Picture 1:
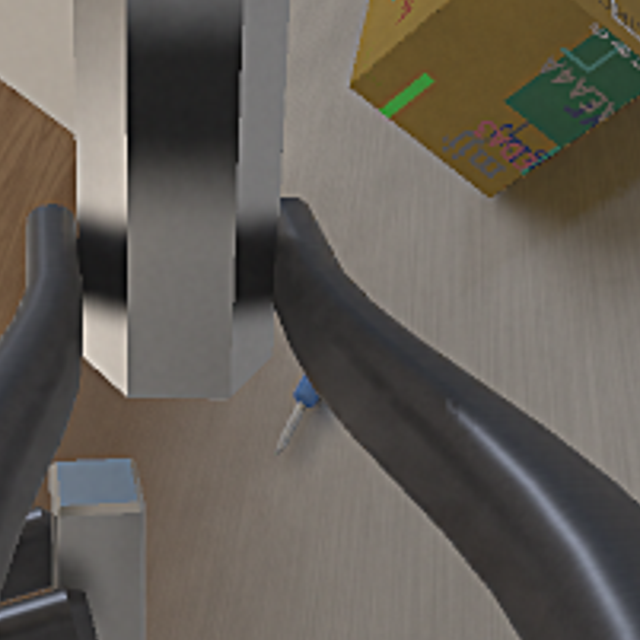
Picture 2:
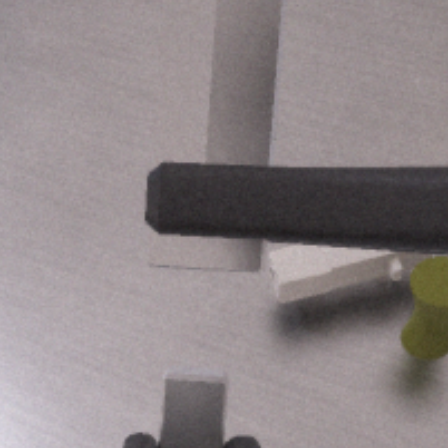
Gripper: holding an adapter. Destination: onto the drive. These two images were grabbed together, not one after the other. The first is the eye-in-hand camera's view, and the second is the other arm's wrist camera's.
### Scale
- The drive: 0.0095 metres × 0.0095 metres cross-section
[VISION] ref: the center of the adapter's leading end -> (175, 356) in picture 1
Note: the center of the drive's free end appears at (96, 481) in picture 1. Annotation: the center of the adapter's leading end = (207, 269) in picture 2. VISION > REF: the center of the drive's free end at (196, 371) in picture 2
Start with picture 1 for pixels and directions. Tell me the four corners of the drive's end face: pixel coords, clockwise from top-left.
(55, 461), (129, 457), (138, 501), (60, 506)
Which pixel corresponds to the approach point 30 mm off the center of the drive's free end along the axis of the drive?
(92, 219)
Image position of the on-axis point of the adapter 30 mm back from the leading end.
(179, 69)
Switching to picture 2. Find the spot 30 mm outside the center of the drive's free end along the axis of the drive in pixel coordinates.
(211, 160)
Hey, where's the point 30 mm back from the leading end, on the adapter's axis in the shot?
(221, 61)
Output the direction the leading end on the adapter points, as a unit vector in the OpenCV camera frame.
[-0.05, 0.98, 0.21]
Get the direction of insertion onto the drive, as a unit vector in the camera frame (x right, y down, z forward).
[-0.05, 0.98, 0.21]
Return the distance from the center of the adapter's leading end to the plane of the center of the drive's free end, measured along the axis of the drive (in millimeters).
15 mm
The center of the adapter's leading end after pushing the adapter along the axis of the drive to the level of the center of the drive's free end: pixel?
(201, 364)
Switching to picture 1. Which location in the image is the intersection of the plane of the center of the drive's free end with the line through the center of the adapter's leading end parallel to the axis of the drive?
(173, 479)
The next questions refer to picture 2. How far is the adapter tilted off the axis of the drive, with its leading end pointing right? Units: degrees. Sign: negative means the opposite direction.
0
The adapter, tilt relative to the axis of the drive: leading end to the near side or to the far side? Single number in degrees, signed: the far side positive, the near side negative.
0
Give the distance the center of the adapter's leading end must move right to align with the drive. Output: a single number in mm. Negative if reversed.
-1
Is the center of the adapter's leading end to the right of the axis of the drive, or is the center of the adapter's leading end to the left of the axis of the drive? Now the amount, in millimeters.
right, 1 mm
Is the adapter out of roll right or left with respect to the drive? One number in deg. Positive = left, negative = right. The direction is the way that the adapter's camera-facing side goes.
-24
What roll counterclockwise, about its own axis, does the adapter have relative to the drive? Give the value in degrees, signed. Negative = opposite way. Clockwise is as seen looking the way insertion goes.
24
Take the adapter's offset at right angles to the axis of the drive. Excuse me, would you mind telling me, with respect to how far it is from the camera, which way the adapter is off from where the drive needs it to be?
Too far from the camera
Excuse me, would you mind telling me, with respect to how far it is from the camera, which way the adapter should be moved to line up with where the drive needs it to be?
Nearer the camera
